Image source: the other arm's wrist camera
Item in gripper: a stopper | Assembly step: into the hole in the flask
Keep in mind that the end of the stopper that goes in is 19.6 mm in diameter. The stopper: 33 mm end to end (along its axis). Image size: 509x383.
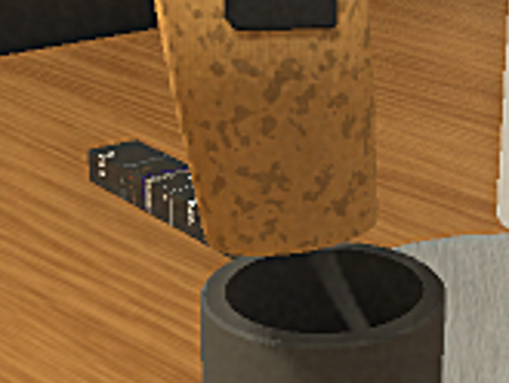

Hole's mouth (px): (325, 287)
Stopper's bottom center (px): (292, 226)
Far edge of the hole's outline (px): (325, 248)
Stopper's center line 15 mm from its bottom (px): (274, 84)
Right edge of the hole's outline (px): (423, 286)
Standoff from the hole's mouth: 6.9 mm
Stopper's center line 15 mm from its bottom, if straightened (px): (293, 86)
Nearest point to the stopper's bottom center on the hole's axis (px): (326, 227)
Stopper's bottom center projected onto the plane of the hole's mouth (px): (292, 287)
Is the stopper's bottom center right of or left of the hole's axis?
Left
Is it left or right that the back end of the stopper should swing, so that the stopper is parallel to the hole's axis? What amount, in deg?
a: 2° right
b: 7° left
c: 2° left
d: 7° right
d
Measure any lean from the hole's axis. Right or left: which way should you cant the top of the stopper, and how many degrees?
Right, 7 degrees
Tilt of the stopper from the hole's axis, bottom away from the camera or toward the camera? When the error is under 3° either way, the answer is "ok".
Toward
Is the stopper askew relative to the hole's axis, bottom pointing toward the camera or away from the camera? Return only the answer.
Toward
